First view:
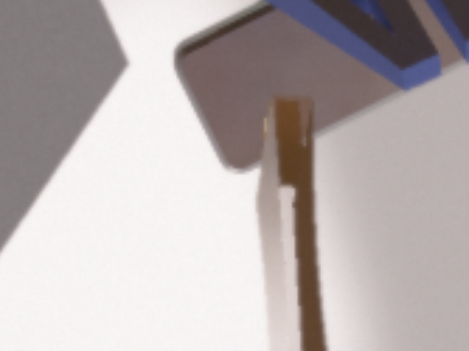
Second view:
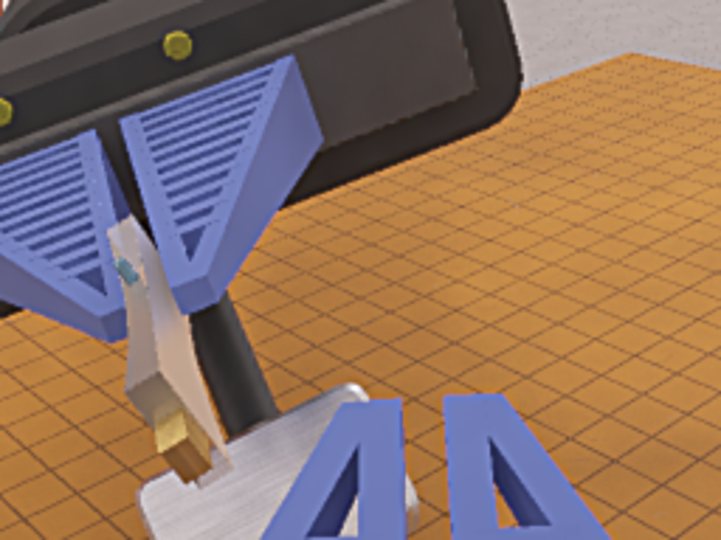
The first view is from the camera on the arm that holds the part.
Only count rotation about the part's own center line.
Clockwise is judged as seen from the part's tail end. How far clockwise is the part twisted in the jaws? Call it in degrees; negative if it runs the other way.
12

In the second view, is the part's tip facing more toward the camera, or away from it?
Toward
